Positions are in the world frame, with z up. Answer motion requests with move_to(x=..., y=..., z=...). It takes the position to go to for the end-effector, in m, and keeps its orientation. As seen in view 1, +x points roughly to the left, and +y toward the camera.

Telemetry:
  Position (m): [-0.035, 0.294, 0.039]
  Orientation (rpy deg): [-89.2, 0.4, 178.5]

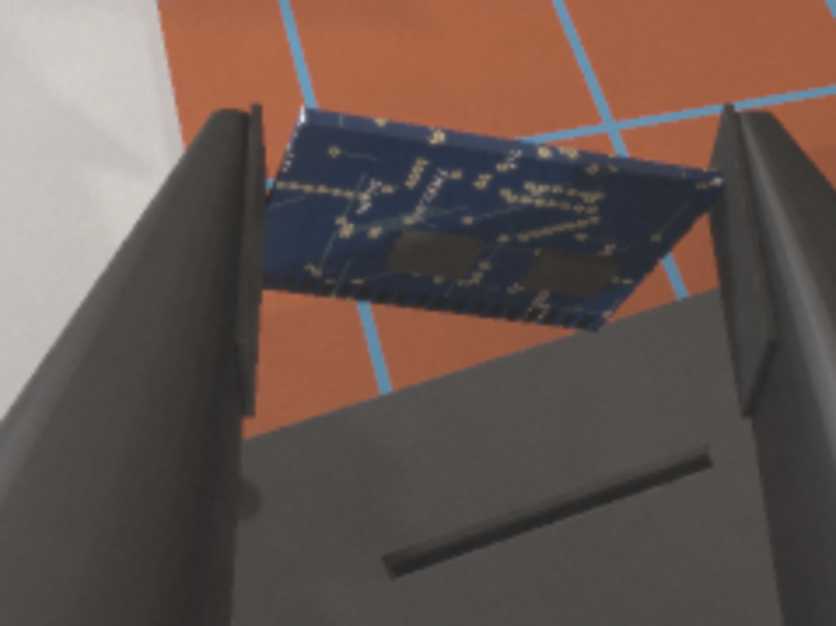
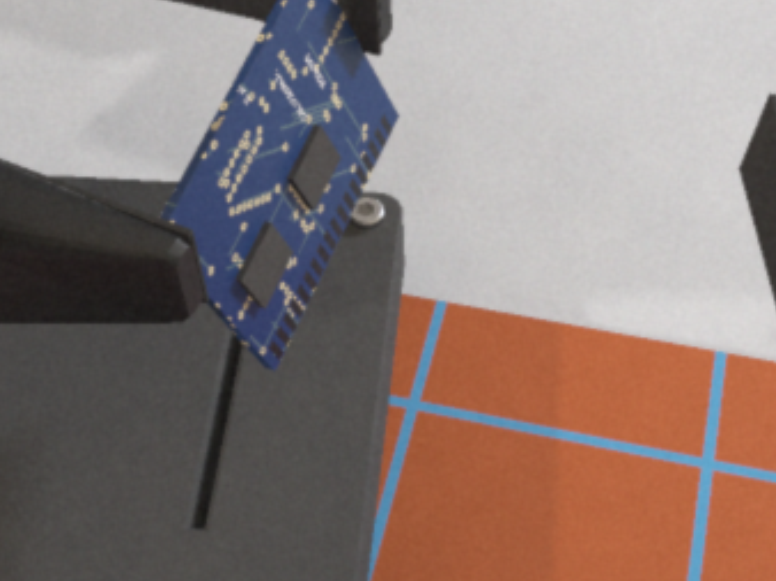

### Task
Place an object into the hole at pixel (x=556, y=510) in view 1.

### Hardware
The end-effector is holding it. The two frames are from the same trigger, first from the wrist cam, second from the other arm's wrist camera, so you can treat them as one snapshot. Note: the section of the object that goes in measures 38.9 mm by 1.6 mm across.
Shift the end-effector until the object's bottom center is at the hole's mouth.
move_to(x=-0.050, y=0.306, z=0.015)
